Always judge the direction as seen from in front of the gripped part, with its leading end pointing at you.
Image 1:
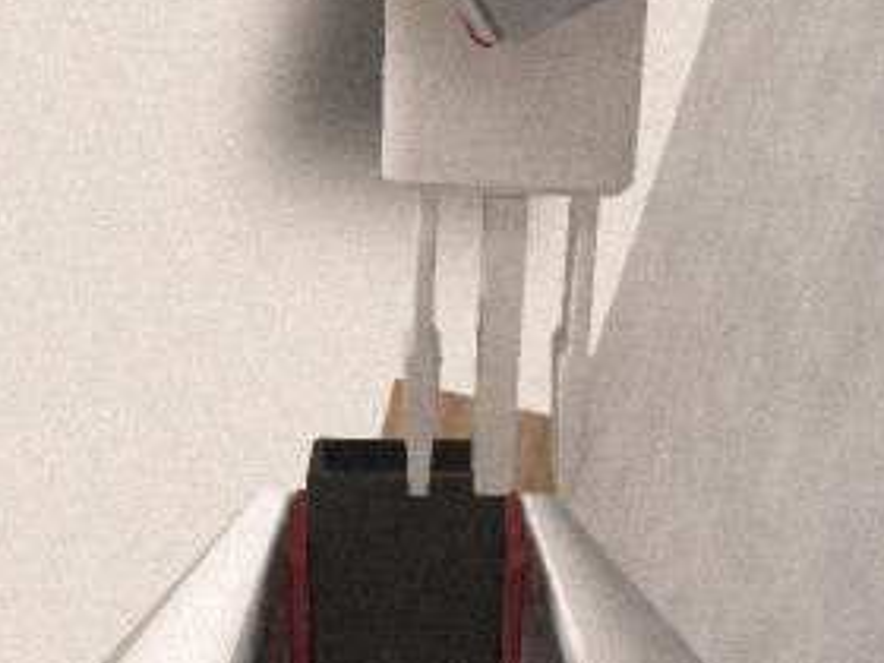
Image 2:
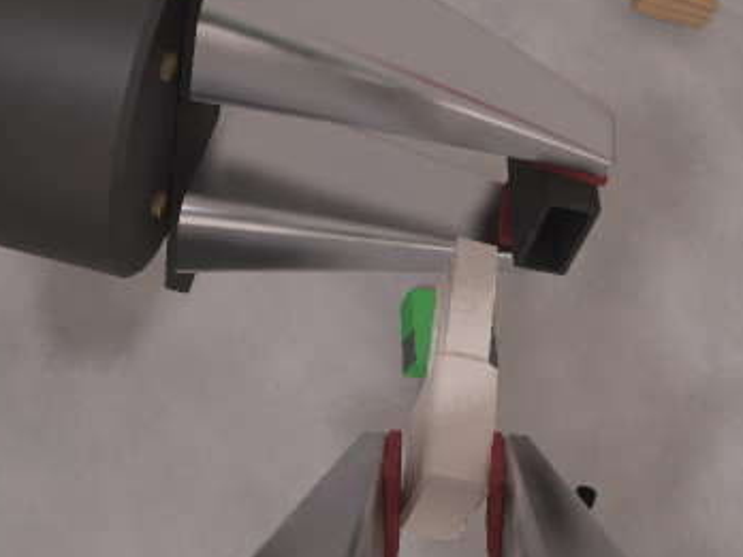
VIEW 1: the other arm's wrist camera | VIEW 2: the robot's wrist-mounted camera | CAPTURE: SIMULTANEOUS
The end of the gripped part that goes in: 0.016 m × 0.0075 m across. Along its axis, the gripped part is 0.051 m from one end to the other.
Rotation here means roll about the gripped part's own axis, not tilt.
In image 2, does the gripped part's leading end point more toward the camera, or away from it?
away

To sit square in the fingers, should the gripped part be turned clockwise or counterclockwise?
clockwise

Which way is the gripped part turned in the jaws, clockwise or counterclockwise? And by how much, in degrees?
15° counterclockwise
